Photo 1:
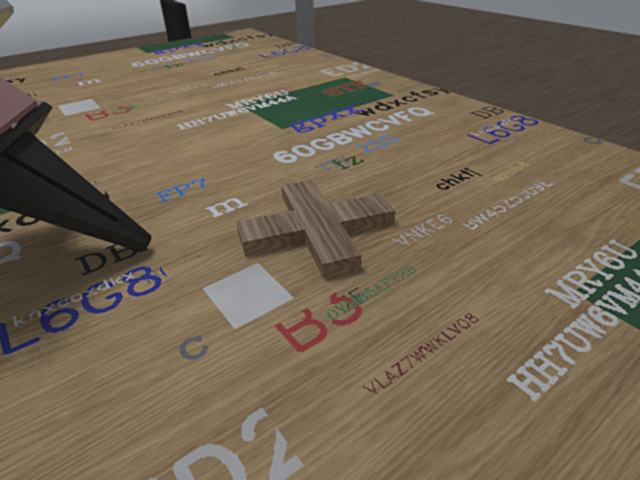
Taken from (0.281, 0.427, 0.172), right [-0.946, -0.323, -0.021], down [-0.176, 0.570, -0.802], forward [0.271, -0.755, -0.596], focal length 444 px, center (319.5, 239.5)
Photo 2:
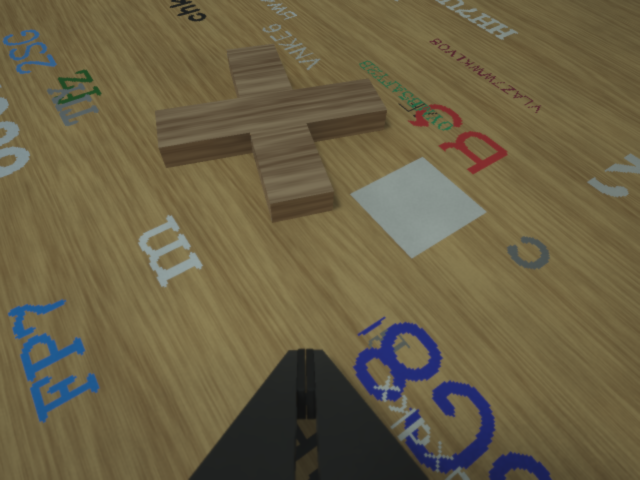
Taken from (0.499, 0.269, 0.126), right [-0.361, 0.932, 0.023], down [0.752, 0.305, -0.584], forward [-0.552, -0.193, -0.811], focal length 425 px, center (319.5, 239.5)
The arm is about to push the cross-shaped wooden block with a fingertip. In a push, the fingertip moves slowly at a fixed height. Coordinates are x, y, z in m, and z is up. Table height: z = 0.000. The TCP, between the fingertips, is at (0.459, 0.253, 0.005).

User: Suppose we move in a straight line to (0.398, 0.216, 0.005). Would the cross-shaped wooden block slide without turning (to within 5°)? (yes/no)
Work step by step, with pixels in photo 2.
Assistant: The push goes from (305, 361) to (278, 183).
In photo 2, it goes mostly up.
The center of mass is at (273, 120).
The push's line passes through the center of mass.
Pushing up, through the center of mass, slides it with almost no turn.
Answer: yes
